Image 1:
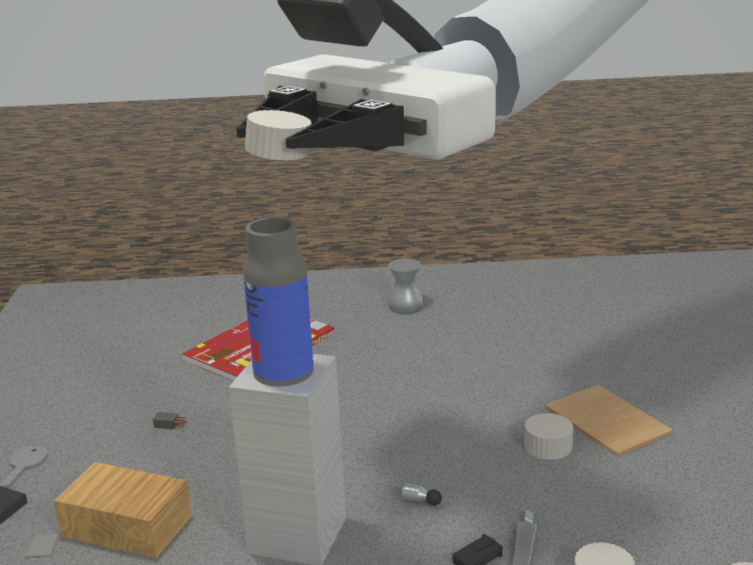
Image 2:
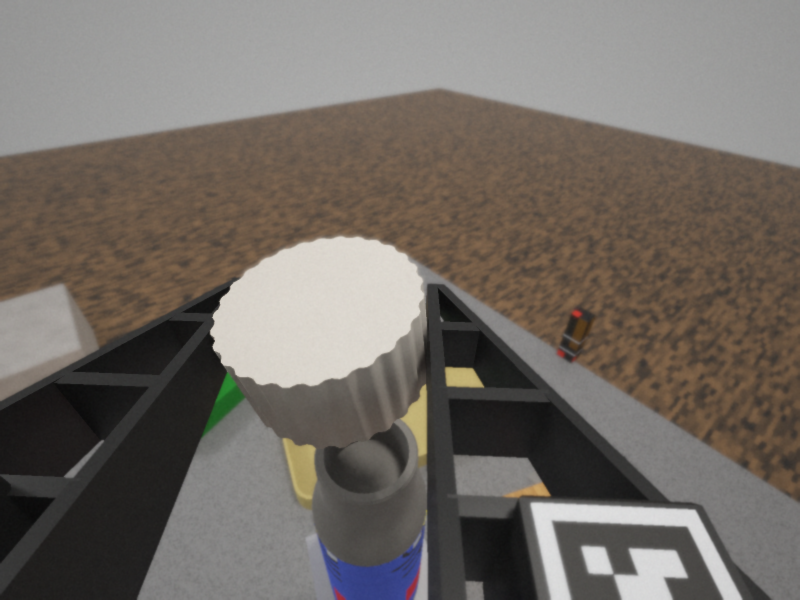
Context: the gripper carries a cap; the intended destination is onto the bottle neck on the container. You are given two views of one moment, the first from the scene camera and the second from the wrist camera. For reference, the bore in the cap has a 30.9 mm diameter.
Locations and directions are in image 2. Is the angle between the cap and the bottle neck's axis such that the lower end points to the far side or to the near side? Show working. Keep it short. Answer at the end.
Lower end at (341, 363)
10 mm back along its center line: (329, 329)
If it were straight, that would be at (337, 326)
The difference has a component of 2.6 px to the near side
At about 3.58 px/mm, that's 2.6 / 3.58 = 0.7 mm
Its top leans asin(0.7 / 10) = 4° that way, so its lower end points to the far side
So: Far side

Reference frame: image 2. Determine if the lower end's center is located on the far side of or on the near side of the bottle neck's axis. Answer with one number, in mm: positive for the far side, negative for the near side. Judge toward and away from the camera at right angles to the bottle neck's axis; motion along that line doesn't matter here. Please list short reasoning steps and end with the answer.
Image 2: lower end at (341, 363), bottle neck at (366, 450)
Image 1: lower end at (276, 150), bottle neck at (270, 225)
Let g be the gap along the axis, d the offset away from image 2's camera, and s the offset to the right in image 2
s ≈ -4.0 mm
In image 2 it looks 17.0 mm out along the axis: 0.52 g + 0.85 d + 0.03 s = 17.0
In image 1 it looks 42.4 mm out along the axis: 0.94 g - 0.28 d + 0.2 s = 42.4
Solving: g = 43.9 mm, d = -6.7 mm
So: -6.7

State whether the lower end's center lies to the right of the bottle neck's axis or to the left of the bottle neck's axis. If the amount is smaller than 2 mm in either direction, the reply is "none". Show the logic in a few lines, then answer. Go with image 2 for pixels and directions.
Lower end at (341, 363), bottle neck at (366, 450)
Gap along the axis ≈ 44.1 mm
Pushed straight on, it lands at (354, 476)
Its miss has a component of 14.5 px left
Scale that way ≈ 3.64 px/mm
Offset = 14.5 / 3.64 = 4.0 mm
So: Left

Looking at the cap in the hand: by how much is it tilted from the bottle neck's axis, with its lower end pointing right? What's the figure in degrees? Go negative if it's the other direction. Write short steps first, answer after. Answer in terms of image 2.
Lower end at (341, 363)
10 mm back along its center line: (329, 329)
If it were straight, that would be at (337, 326)
The difference has a component of 7.7 px left
At about 5.48 px/mm, that's 7.7 / 5.48 = 1.4 mm
Its top leans asin(1.4 / 10) = 8° that way, so its lower end points right
So: 8

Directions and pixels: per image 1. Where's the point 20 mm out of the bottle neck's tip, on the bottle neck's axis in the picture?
(267, 193)

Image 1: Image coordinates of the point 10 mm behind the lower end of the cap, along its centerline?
(278, 133)

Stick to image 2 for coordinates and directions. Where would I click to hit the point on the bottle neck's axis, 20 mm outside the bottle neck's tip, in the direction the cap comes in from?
(363, 407)

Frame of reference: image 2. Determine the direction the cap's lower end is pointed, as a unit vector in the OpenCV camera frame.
[0.12, 0.72, 0.68]

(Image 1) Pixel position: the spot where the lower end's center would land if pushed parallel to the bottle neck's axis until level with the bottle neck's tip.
(282, 222)
